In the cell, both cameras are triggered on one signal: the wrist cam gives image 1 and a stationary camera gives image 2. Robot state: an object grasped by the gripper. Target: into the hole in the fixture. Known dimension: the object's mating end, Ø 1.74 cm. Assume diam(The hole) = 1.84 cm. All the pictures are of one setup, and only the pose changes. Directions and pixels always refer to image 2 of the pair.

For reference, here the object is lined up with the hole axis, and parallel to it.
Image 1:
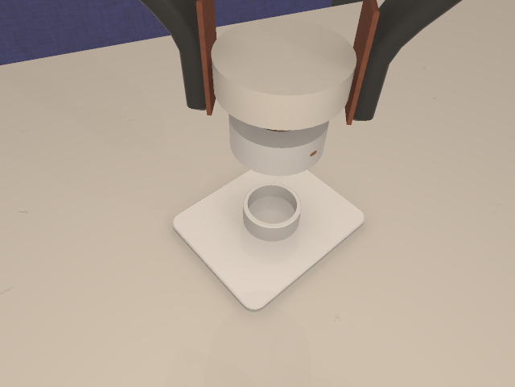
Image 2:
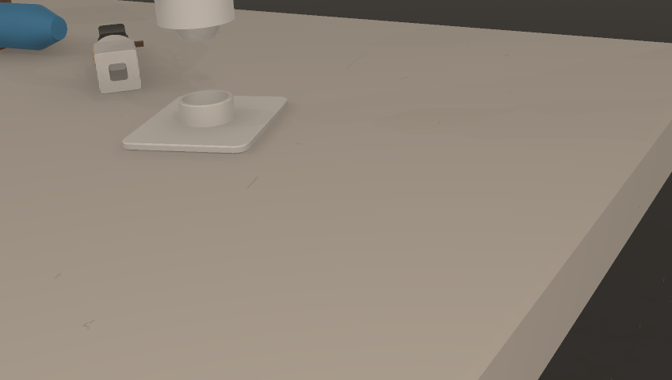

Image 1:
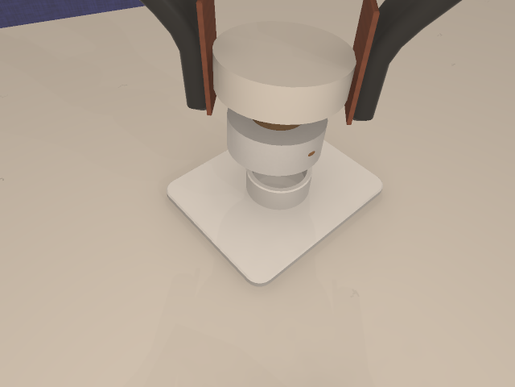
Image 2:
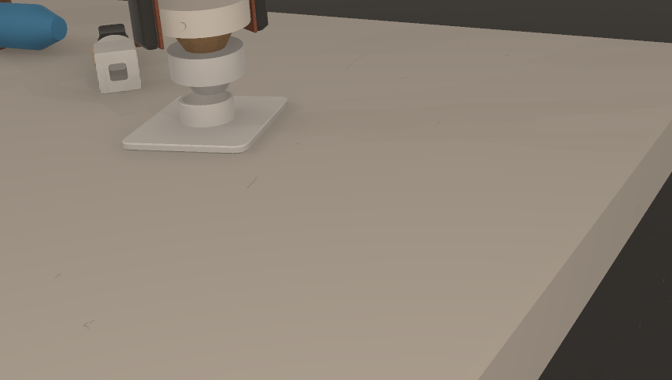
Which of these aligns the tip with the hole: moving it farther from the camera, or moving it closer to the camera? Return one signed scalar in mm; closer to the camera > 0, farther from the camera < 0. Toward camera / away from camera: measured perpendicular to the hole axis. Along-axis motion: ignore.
0.9
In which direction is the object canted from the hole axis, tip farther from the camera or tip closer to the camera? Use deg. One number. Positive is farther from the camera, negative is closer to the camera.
4.9
